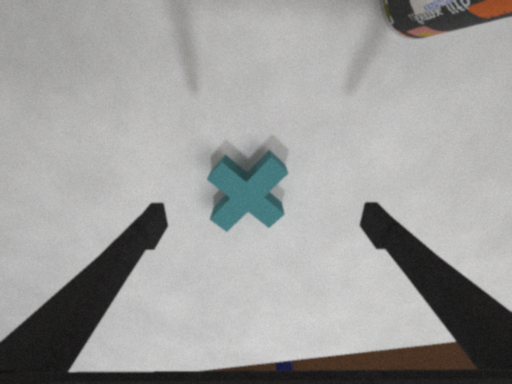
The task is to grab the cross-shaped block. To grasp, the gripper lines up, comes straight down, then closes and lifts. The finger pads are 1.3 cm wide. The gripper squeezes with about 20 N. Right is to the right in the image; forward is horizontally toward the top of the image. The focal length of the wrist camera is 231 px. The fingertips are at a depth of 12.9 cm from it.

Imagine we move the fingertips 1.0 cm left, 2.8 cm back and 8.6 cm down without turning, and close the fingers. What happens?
It's held firmly, and lifts cleanly.

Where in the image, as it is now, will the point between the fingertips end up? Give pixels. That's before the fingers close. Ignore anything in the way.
(249, 192)

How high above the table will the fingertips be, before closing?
1.4 cm
